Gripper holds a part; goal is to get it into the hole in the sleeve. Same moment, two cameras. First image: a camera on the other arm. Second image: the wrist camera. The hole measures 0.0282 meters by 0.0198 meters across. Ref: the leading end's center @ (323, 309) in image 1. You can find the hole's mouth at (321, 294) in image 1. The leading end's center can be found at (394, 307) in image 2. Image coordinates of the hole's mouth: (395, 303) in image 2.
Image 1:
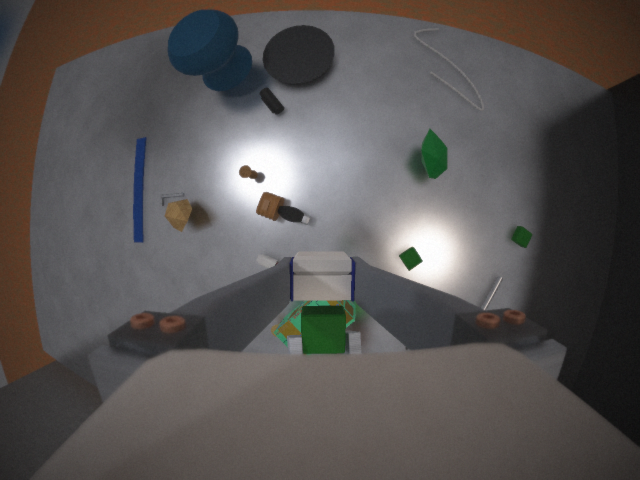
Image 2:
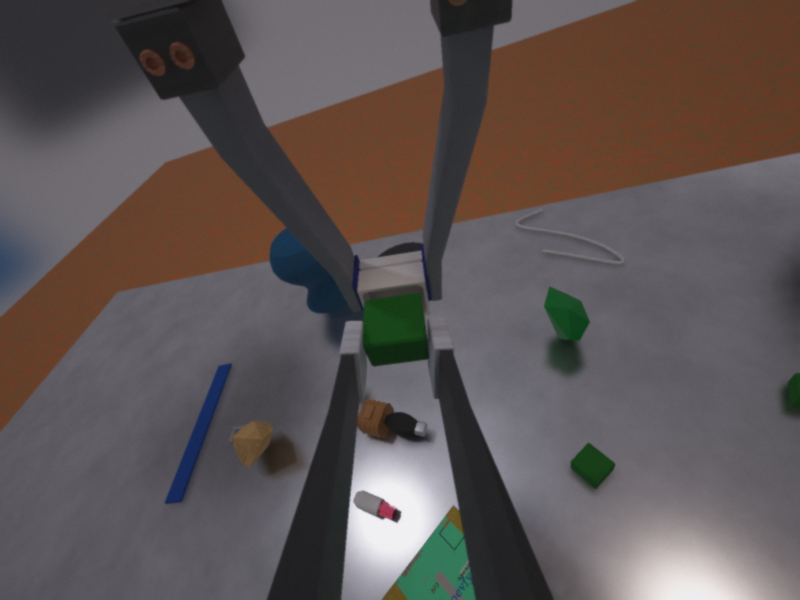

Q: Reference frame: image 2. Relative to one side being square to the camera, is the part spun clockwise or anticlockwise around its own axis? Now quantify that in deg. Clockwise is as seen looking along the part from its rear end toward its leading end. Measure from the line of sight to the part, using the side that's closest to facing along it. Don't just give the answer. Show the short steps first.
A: Across its leading end, its midline runs from (370, 310) to (420, 303)
Square to the camera, that would run from (369, 308) to (420, 305)
So it's rolled about 9° anticlockwise
So: 9° anticlockwise

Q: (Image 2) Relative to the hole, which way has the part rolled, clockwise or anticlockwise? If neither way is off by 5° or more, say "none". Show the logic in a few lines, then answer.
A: Across its leading end, its midline runs from (370, 310) to (420, 303)
Matched to the hole, that would run from (370, 310) to (420, 303)
So it's rolled about 0°
So: none

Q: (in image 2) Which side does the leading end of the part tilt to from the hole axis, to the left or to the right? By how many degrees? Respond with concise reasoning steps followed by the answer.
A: Leading end at (394, 307)
20 mm back along its center line: (396, 344)
If it were straight, that would be at (395, 343)
The difference has a component of 0.9 px to the right
At about 2.46 px/mm, that's 0.9 / 2.46 = 0.4 mm
Its rear end leans asin(0.4 / 20) = 1° that way, so its leading end points to the left
So: 1° left

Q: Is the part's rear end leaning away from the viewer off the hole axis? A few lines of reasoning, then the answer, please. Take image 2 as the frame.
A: If it were straight, the part would be seen about 47° from end-on
It's seen about 50° from end-on
Its rear end leans 50 - 47 = 3° away from the viewer, so its leading end points toward the viewer
So: yes

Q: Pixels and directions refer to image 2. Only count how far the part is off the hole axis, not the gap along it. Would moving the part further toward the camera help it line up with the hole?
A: No

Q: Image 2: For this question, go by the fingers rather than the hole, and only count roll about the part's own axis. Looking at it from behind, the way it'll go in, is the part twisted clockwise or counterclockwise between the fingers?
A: counterclockwise

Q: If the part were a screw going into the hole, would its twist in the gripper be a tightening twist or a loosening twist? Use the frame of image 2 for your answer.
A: It would be a loosening twist of 9 degrees.
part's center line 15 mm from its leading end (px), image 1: (323, 333)
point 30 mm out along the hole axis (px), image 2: (396, 356)
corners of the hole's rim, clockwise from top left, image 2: (360, 293), (422, 284), (427, 313), (371, 320)
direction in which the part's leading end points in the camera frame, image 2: [-0.04, -0.75, 0.66]
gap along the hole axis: 7.3 mm
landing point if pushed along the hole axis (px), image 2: (394, 295)
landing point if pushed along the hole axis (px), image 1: (323, 297)

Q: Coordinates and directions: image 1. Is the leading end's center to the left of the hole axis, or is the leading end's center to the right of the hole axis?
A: right
